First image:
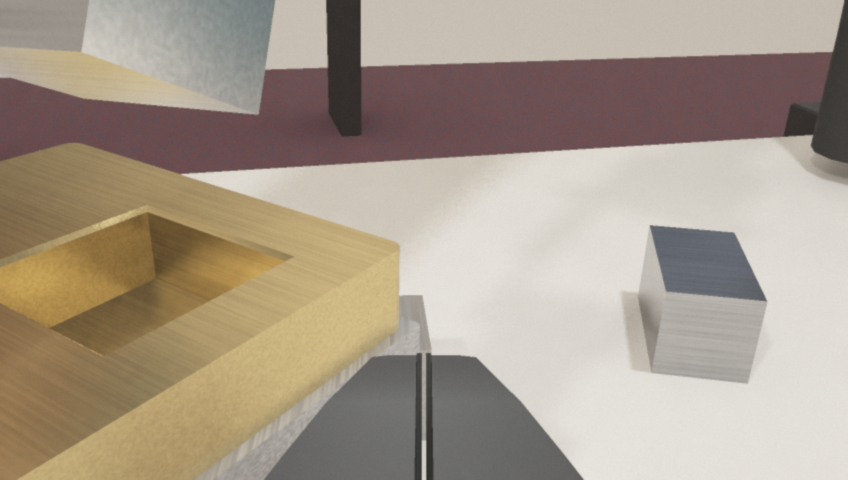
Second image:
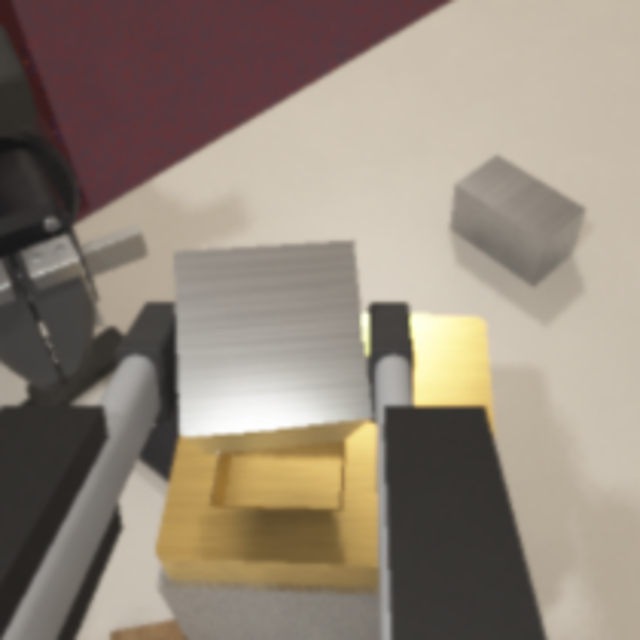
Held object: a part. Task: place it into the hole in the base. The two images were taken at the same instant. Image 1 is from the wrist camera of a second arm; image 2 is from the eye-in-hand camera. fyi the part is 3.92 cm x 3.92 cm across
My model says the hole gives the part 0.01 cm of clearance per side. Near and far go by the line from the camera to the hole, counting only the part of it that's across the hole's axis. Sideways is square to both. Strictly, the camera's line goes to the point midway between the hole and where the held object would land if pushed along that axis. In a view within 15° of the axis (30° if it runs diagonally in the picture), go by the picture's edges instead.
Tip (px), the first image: [83, 80]
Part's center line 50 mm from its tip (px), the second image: [272, 348]
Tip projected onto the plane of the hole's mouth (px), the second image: [282, 437]

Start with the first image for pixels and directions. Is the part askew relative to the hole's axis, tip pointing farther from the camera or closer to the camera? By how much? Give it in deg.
Closer, 20°

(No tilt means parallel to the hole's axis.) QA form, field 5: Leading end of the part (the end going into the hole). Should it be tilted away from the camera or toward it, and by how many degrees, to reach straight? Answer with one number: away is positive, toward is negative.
20°
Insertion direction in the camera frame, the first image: [-0.03, 0.91, 0.42]
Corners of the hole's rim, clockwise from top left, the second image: [231, 394], [346, 398], [339, 507], [212, 503]
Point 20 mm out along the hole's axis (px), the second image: [277, 416]
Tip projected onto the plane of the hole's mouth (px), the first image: [113, 275]
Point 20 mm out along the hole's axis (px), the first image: [113, 160]

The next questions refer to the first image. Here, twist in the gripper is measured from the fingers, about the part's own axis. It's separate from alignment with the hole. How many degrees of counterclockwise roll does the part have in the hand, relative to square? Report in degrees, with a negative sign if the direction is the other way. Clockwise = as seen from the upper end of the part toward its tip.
6

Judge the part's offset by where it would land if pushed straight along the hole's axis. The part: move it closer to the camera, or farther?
Farther

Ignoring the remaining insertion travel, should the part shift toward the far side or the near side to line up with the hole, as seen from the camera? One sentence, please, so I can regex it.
It should shift toward the far side.
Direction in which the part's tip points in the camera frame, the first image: [-0.15, 0.99, 0.00]

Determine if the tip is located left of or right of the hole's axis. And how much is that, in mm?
Left, 2.8 mm

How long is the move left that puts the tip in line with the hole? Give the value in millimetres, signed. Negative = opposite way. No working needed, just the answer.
-2.8
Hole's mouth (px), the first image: [129, 266]
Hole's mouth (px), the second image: [282, 448]
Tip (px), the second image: [272, 380]
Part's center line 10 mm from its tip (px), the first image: [92, 16]

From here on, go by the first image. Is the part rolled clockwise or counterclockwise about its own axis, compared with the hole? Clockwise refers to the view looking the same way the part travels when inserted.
Counterclockwise

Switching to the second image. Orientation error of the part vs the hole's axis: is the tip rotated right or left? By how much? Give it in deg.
Left, 1°

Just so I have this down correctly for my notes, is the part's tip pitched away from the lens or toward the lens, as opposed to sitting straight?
Away
